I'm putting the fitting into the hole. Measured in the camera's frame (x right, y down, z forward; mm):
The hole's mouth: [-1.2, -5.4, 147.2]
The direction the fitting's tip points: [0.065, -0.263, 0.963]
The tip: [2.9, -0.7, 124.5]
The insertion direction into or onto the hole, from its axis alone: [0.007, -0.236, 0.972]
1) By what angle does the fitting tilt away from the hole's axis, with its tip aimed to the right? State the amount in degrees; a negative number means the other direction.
+3
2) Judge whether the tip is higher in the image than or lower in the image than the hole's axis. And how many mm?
Higher, 0.8 mm
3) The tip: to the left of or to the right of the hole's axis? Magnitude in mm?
Right, 4.3 mm
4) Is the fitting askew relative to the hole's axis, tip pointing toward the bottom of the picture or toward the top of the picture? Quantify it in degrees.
Up, 2 degrees
